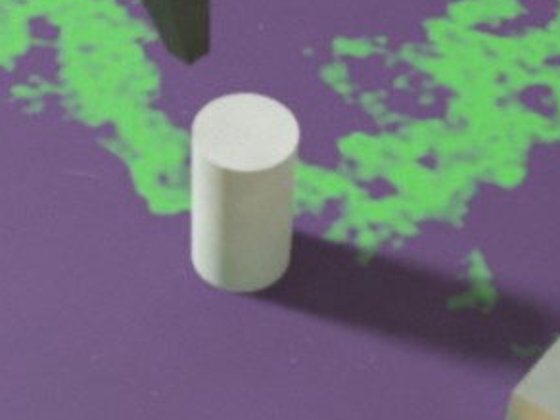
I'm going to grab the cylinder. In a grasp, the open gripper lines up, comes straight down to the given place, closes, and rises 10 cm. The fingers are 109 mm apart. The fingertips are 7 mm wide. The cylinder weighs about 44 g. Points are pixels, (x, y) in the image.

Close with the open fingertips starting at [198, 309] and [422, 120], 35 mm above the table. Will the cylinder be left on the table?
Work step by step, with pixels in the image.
Way in: clear.
Between the pads: nothing. They close 4 mm to the side of it.
Answer: Yes
